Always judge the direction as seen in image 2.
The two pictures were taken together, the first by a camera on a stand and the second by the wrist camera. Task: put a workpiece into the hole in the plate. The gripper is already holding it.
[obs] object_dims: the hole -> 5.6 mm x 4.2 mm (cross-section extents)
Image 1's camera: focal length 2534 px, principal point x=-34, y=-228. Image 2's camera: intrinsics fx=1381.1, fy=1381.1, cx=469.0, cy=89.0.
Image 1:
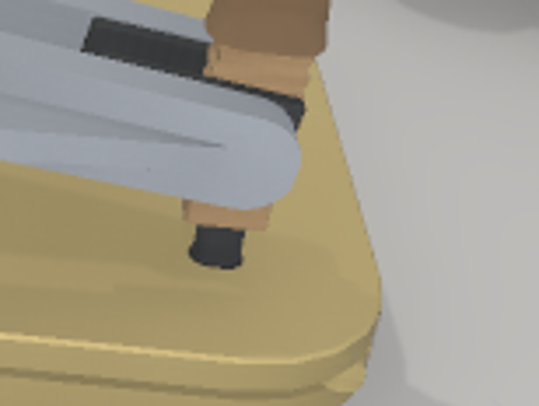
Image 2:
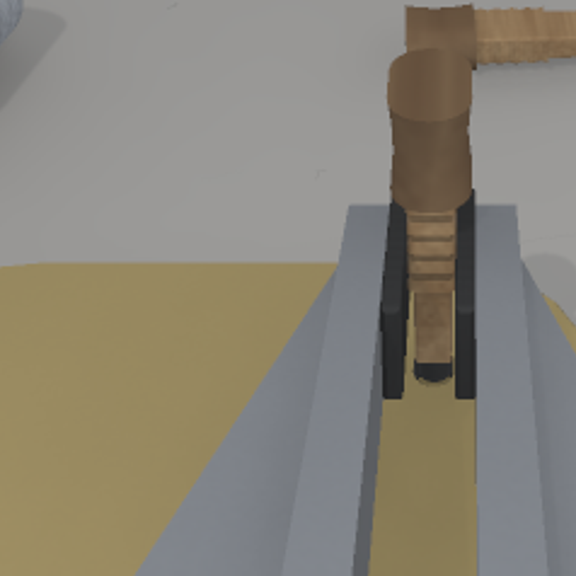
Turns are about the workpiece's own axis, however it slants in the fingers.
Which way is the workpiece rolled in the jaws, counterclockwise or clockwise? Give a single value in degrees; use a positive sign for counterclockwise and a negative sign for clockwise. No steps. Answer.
0
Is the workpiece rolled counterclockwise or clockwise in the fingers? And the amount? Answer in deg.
0 degrees
